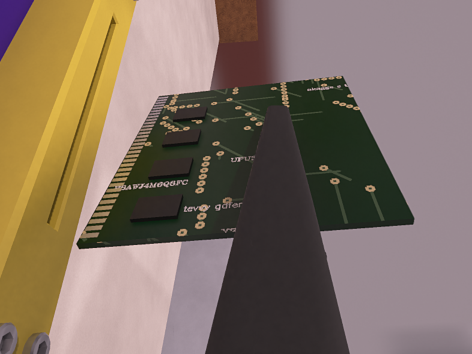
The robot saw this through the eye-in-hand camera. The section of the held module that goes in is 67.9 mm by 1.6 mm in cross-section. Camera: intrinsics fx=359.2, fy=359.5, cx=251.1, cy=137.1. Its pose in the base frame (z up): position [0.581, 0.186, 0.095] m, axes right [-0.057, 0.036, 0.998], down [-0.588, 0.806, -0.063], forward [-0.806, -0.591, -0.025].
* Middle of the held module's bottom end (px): [129, 151]
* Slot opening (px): [91, 99]
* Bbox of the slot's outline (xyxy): [48, 14, 117, 228]
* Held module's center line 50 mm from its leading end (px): [309, 133]
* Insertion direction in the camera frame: [-1.00, 0.06, 0.02]
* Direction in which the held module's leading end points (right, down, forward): [-0.99, 0.10, 0.09]
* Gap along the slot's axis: 7.3 mm
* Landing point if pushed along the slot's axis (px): [103, 152]
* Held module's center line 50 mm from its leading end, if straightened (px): [308, 139]
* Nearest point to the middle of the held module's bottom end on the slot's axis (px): [118, 98]

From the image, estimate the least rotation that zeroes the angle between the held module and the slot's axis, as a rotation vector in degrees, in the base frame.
[0, -4, 0]

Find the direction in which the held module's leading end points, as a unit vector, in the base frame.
[-0.07, -0.01, -1.00]

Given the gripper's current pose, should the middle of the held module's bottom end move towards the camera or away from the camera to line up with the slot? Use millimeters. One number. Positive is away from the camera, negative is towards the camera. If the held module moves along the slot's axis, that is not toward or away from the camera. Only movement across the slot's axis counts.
-4.6

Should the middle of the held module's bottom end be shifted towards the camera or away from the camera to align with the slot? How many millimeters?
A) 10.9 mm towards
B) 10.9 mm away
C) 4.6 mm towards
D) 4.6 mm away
C

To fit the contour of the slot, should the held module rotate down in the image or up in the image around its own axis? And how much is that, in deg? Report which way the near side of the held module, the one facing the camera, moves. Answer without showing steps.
Down, 22°

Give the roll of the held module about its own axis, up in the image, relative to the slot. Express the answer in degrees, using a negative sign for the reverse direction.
22

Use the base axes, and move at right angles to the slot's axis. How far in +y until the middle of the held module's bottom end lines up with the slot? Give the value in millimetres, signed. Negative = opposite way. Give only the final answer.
-8.3

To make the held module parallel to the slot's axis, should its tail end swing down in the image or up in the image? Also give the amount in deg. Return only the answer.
Down, 2°

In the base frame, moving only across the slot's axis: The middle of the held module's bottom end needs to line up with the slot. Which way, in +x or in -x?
+x

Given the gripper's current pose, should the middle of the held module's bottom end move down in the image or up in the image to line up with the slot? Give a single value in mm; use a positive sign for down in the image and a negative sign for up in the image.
-14.5

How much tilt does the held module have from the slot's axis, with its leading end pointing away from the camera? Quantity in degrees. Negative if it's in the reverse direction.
3

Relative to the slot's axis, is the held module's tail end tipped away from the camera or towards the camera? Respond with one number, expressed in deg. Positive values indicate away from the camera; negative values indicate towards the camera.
-3
